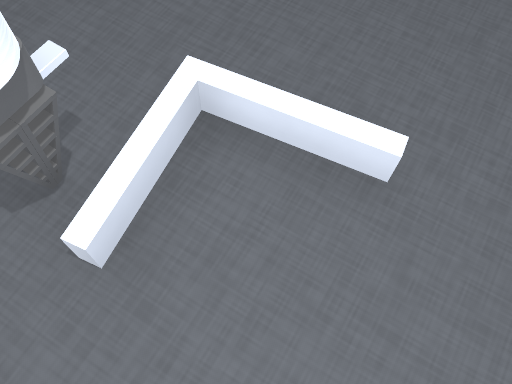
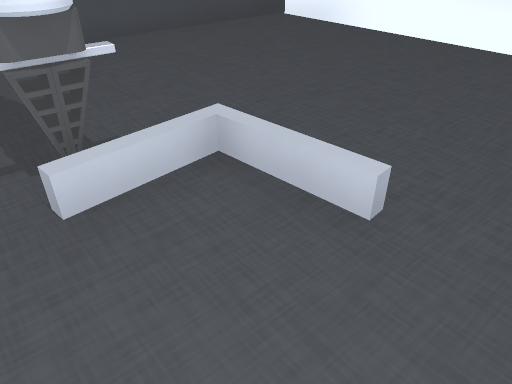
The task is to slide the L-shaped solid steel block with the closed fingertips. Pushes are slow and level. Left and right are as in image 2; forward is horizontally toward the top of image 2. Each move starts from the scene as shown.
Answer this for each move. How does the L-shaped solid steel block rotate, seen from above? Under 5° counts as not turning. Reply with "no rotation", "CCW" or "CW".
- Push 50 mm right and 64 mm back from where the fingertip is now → CCW
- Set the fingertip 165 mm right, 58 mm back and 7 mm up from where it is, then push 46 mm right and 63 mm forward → CCW
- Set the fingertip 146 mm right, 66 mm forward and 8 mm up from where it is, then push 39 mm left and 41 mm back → CCW
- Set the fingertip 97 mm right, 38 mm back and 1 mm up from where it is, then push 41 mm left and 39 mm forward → CW
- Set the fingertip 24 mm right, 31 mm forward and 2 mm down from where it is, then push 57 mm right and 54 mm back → CCW
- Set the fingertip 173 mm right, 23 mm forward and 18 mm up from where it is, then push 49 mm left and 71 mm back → CW
